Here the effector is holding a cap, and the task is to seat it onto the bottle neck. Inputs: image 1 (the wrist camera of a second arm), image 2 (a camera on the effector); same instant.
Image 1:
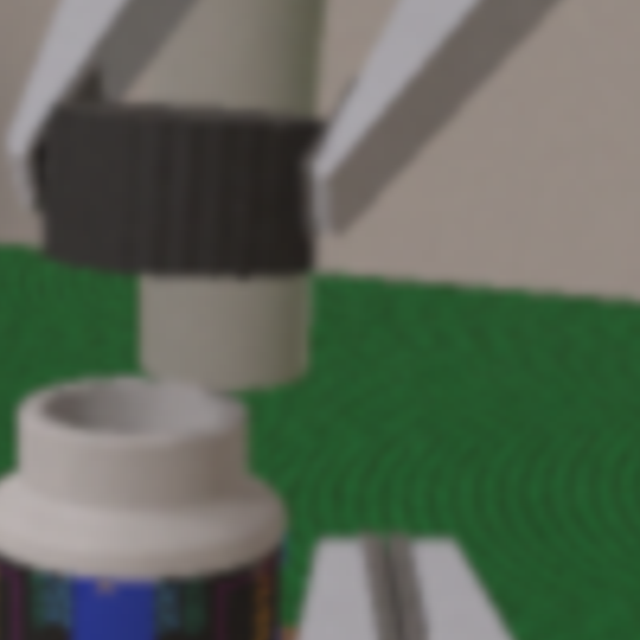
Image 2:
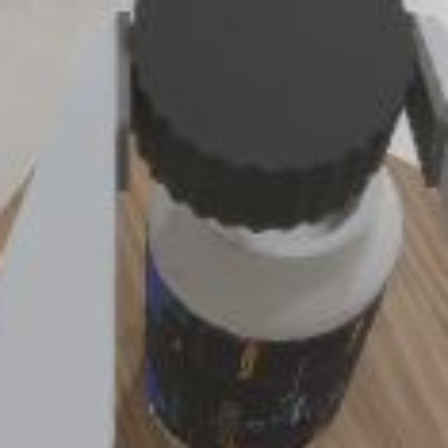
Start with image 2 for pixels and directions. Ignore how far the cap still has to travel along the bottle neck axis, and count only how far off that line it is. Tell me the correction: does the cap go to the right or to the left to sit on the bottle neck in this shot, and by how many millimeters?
To the right, 4.9 millimeters
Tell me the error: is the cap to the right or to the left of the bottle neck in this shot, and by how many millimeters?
To the left, 4.9 millimeters
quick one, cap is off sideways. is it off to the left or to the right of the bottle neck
to the left
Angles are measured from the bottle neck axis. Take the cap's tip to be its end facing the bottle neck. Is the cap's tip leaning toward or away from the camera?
It's leaning away from the camera.
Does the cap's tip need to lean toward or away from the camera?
It needs to lean toward the camera.
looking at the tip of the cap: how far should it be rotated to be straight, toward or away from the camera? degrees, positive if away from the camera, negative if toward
-6°
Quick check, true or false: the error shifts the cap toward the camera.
True
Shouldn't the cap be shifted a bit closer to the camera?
No
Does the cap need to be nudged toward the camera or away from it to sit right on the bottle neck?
Away from it
